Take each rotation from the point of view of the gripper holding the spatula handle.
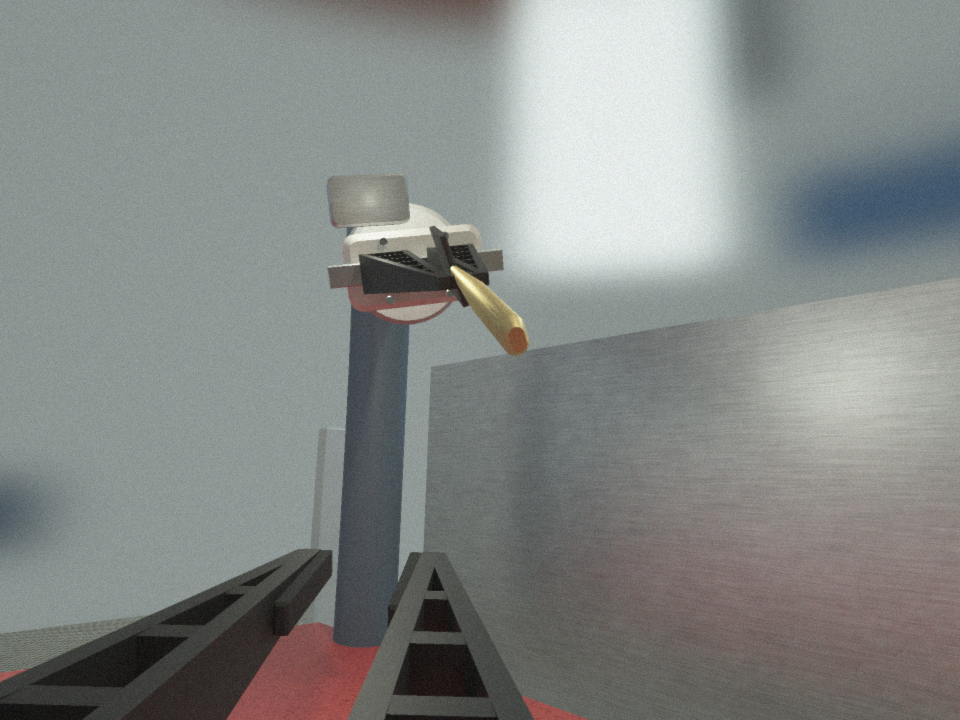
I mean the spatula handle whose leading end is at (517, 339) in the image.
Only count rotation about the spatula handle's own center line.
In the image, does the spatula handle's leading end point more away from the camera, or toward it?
Toward

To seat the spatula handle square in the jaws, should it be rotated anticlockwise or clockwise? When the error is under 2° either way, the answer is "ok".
Anticlockwise
